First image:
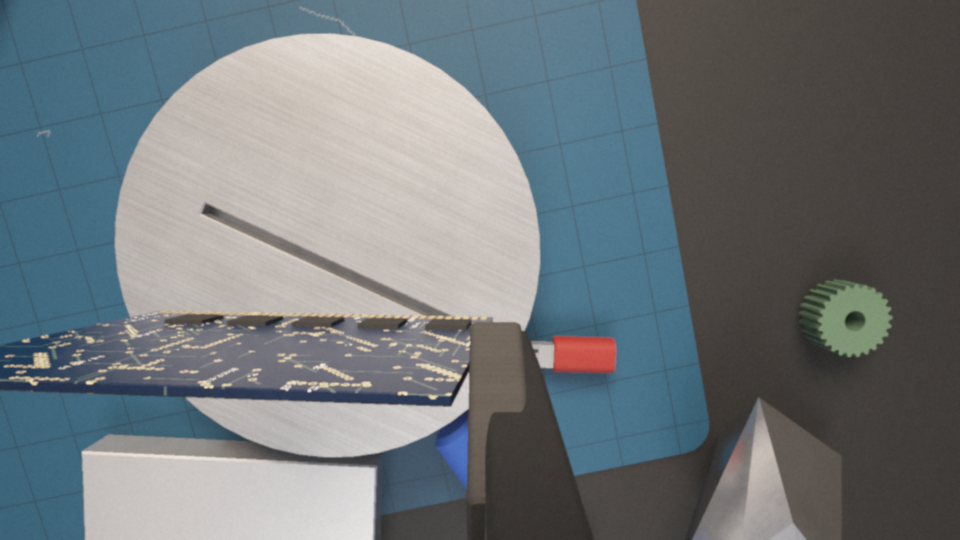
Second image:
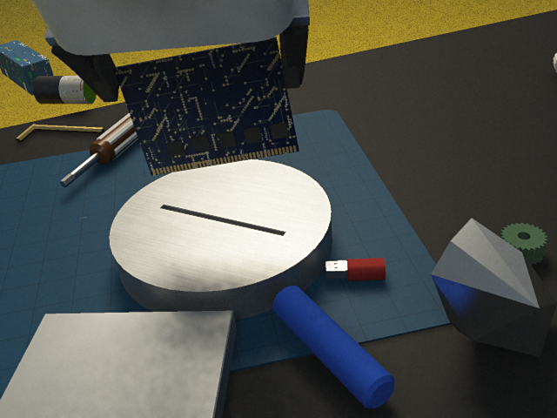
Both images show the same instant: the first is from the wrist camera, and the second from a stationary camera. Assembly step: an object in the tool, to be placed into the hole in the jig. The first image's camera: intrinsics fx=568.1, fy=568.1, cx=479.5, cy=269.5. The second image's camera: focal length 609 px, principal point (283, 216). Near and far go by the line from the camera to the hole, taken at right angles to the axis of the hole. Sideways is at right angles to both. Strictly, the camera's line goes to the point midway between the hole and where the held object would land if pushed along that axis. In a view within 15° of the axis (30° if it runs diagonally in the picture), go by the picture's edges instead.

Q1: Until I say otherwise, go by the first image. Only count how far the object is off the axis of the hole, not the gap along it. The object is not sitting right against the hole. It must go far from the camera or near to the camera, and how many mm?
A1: Far from the camera, by 4.4 mm.
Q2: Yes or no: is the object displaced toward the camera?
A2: Yes
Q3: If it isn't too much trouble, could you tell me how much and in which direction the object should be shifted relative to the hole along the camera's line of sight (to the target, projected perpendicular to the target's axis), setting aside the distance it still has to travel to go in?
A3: 4.4 mm away from the camera
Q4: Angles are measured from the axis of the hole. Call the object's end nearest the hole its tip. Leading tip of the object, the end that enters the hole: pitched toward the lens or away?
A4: Toward the lens
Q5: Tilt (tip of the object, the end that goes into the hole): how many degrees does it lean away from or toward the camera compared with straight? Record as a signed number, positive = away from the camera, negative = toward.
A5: -4°
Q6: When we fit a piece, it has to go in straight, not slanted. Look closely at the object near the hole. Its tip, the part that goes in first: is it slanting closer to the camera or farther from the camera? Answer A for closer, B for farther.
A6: A
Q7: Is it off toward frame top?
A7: No
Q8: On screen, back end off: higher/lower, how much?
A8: Higher, 6°
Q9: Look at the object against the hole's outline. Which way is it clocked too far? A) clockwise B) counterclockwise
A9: B
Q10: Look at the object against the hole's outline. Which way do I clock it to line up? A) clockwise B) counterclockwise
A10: A
